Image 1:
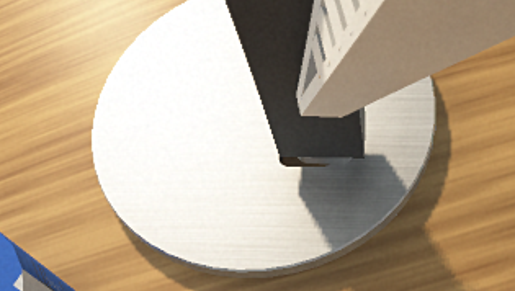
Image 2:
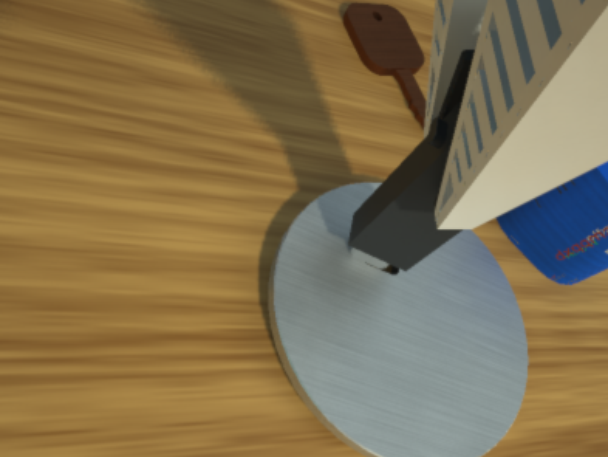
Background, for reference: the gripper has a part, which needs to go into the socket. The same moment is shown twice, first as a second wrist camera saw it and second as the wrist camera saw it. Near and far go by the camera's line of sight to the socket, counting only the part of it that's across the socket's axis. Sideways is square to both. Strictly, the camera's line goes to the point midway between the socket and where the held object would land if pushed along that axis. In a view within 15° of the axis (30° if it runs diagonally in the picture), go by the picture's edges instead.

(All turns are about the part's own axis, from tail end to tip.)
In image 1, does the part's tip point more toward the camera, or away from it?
Away
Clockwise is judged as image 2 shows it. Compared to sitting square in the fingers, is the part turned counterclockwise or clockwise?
Clockwise
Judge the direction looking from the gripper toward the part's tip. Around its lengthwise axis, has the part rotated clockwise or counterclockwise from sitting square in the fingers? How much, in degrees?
13° clockwise
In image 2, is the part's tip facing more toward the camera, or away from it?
Away
